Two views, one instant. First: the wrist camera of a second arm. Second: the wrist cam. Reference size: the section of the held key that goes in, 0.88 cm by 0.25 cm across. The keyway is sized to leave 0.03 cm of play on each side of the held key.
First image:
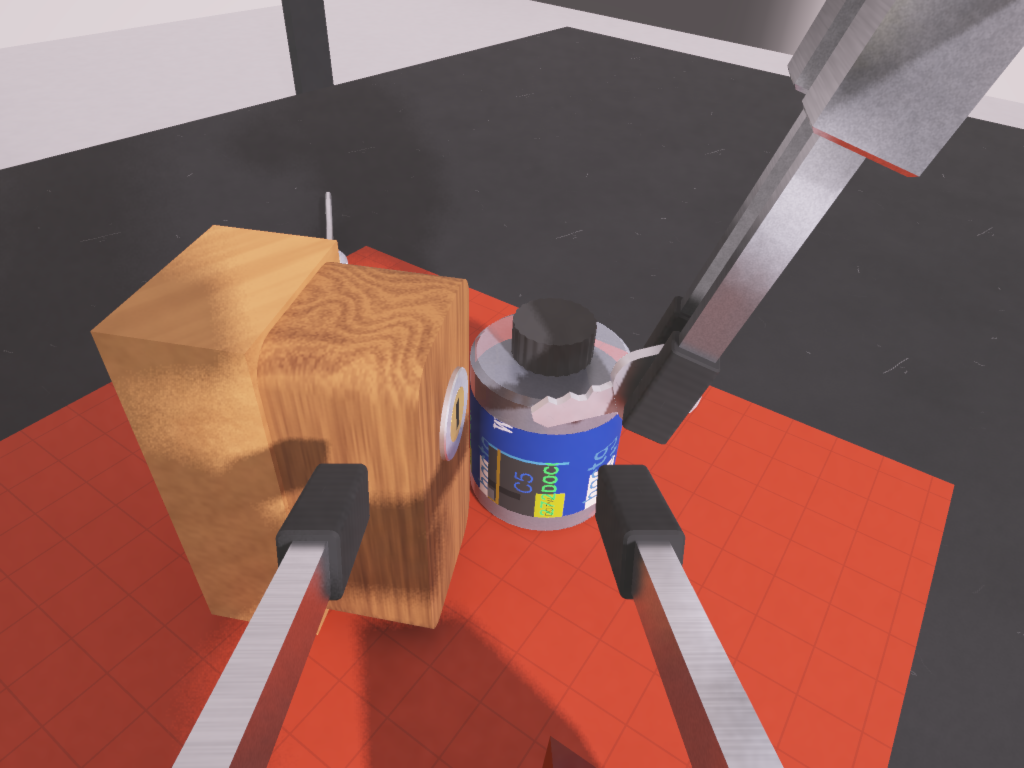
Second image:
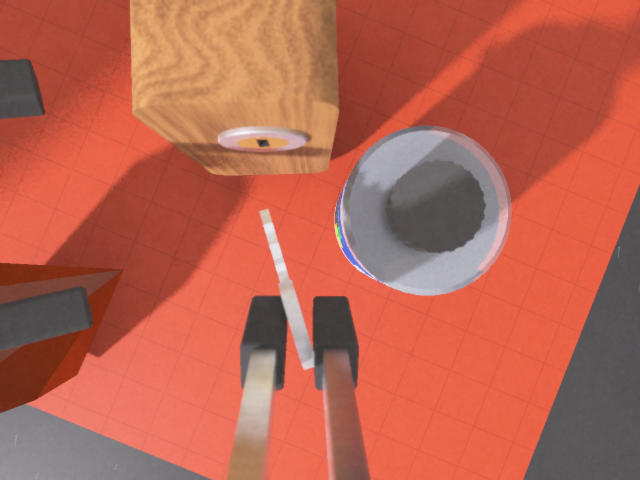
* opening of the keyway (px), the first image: [457, 414]
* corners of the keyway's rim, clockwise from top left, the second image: [255, 139], [267, 139], [270, 146], [259, 146]
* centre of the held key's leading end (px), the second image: [264, 211]
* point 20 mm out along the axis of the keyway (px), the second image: [265, 213]

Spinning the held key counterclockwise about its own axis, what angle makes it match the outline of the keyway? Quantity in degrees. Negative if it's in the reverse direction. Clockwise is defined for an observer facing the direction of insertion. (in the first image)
1
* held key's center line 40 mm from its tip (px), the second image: [307, 354]
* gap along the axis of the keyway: 20 mm

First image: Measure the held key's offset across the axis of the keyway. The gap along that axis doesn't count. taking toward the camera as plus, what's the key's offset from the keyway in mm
+3 mm
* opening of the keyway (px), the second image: [263, 143]
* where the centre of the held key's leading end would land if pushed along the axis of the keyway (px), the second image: [262, 140]

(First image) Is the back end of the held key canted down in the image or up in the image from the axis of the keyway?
up
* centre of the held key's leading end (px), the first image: [532, 414]
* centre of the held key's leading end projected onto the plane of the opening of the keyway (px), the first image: [457, 403]

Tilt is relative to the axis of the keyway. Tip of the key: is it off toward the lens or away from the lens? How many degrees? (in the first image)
Toward the lens, 2°
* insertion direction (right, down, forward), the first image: [-0.98, -0.14, 0.11]
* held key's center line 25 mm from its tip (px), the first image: [628, 392]

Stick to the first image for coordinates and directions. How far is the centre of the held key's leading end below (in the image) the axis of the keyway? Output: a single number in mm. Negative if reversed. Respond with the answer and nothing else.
-3
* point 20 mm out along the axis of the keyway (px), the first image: [532, 425]
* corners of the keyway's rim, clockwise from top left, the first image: [458, 396], [459, 423], [456, 431], [455, 404]

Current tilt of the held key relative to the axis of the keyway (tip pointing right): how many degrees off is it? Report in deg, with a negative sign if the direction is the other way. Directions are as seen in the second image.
-14
